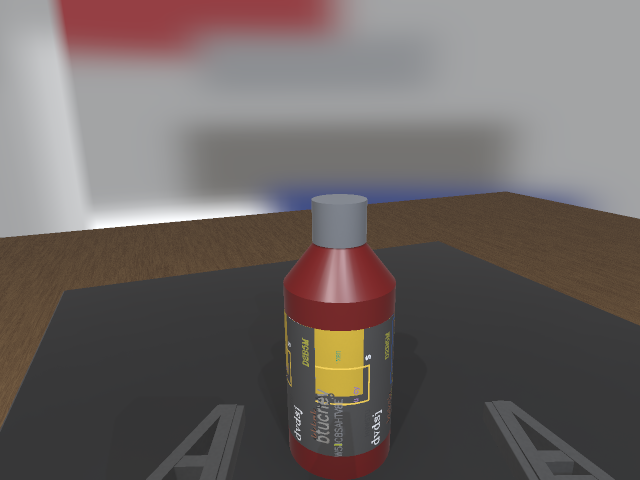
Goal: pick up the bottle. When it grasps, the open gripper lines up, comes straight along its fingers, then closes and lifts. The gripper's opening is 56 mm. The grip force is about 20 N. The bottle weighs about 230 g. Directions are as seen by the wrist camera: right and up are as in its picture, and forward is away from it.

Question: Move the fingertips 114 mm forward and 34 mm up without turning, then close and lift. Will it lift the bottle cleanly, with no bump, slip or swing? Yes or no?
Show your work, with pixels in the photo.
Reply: Open fingertips: (283, 253) and (396, 252)
Their height above the table: 120 mm
Way in: clear.
The fingers overlap it by 7 mm from their tips.
They meet a corner or a slope.
That's too steep for friction to hold.
Answer: No

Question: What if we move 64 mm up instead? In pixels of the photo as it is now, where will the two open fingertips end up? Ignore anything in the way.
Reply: (245, 143) and (482, 140)

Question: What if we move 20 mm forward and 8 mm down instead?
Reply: (258, 415) and (458, 412)
